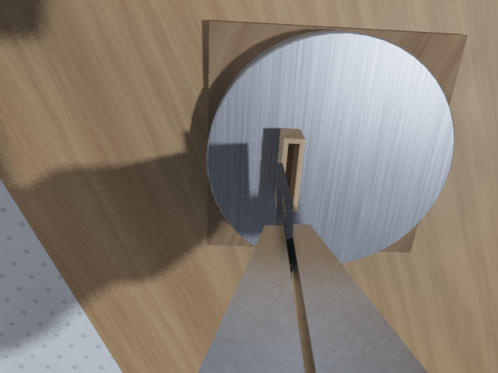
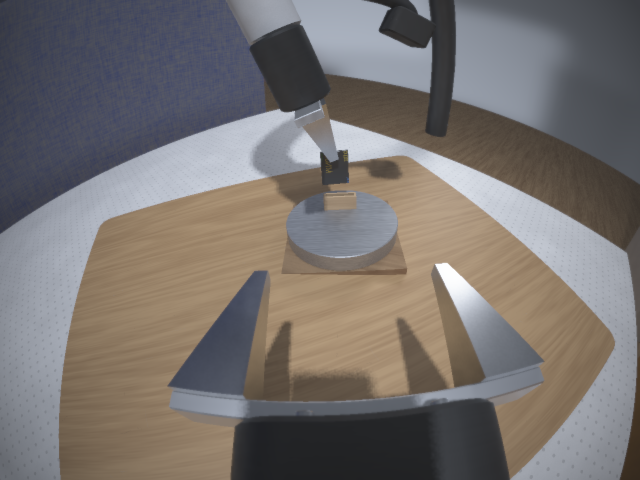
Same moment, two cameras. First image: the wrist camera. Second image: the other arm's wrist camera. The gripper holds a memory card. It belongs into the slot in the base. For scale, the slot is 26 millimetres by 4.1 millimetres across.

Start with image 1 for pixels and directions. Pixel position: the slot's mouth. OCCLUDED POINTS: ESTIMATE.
(290, 177)
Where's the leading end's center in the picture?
(279, 194)
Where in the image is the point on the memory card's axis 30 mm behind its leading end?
(288, 240)
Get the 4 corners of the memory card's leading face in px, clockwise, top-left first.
(276, 163), (282, 162), (282, 224), (276, 224)
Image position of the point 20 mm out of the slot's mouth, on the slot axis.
(297, 201)
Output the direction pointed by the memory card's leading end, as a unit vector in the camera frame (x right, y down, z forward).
[-0.01, -0.41, 0.91]
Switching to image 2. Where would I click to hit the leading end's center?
(335, 183)
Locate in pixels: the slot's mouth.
(339, 194)
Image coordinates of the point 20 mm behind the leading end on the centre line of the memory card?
(334, 163)
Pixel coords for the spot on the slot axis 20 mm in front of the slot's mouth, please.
(338, 175)
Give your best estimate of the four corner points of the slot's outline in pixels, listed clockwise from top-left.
(325, 194), (353, 193), (354, 195), (325, 196)
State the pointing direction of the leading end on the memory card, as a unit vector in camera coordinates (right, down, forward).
[0.06, 0.76, 0.64]
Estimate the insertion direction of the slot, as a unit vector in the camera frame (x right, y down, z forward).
[0.06, 0.76, 0.64]
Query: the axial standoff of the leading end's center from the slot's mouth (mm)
9.1 mm
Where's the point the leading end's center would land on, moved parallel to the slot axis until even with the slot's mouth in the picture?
(336, 192)
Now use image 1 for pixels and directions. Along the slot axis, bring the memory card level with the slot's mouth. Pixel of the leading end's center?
(277, 184)
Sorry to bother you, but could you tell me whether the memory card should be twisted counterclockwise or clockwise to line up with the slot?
Clockwise
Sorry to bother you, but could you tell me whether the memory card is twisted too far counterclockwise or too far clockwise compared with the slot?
Counterclockwise
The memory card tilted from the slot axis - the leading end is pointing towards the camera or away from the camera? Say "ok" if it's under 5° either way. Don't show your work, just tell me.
ok
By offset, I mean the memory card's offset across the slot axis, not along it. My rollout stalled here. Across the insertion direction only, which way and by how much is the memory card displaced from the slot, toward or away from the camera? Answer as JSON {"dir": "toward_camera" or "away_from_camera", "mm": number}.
{"dir": "away_from_camera", "mm": 1.6}
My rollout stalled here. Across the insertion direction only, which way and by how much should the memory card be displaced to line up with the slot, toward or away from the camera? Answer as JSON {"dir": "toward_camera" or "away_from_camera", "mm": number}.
{"dir": "toward_camera", "mm": 1.6}
